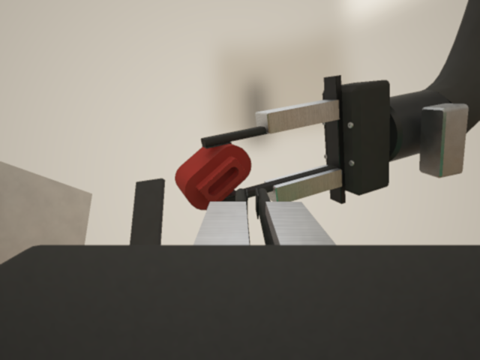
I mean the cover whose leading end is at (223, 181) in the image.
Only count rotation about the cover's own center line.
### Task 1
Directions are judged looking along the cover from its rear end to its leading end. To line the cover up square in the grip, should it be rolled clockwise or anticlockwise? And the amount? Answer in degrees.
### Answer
anticlockwise, 29°
